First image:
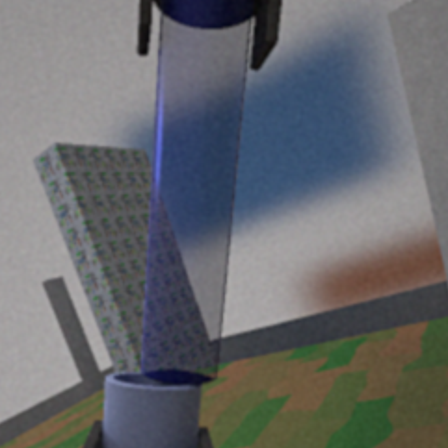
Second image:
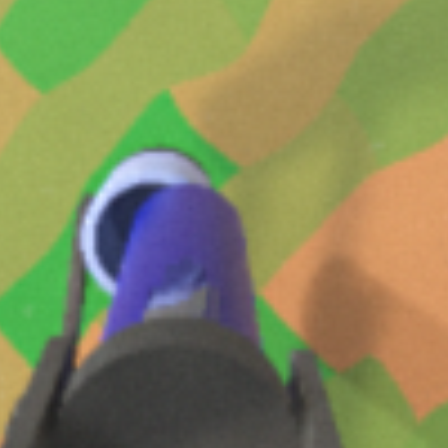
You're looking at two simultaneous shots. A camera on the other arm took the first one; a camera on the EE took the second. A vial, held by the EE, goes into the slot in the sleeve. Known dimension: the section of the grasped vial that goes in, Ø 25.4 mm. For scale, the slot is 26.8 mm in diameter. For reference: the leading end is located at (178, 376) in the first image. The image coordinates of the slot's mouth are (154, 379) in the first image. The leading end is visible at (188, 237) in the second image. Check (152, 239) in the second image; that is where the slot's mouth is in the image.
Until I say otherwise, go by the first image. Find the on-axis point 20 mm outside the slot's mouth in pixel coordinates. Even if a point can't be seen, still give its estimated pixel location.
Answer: (158, 318)
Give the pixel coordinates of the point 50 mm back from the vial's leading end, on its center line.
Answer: (190, 218)
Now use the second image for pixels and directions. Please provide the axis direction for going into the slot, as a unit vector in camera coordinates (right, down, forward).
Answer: [-0.06, -0.15, 0.99]
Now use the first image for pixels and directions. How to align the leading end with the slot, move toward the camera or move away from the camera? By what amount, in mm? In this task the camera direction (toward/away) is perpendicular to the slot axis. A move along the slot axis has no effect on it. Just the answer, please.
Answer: toward, 2.1 mm
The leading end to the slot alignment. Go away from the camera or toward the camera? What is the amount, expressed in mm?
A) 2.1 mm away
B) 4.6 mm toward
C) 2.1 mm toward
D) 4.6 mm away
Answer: C
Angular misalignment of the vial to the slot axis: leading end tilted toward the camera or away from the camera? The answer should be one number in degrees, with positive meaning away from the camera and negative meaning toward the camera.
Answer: 4
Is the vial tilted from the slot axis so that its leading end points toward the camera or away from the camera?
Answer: away
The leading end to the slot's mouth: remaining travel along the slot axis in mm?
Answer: 1.1 mm
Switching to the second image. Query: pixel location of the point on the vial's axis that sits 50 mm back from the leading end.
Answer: (184, 300)
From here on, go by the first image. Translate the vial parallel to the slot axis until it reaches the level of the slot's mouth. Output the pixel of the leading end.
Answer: (178, 380)
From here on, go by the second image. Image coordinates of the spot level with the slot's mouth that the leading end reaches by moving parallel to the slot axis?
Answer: (188, 236)
